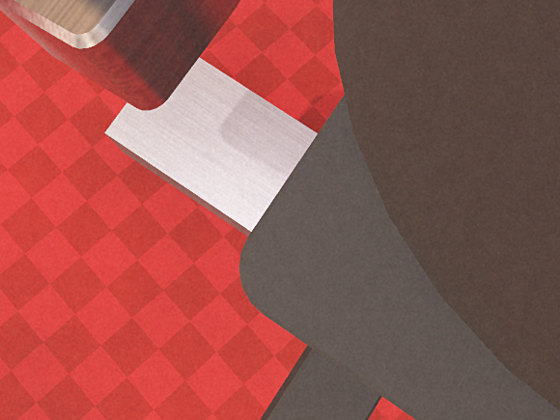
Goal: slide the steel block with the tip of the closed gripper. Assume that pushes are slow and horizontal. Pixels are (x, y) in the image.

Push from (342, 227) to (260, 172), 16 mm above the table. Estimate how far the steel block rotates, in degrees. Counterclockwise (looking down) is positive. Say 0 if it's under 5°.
0
